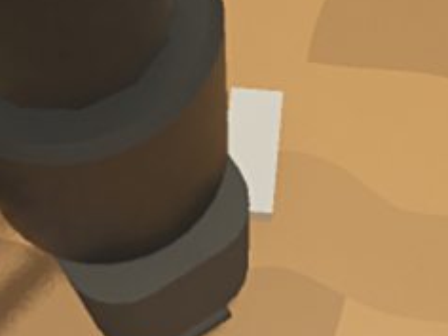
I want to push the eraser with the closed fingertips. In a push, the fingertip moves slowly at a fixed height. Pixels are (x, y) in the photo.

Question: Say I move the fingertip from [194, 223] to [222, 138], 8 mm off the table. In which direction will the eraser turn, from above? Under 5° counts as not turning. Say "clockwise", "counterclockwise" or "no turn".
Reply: no turn
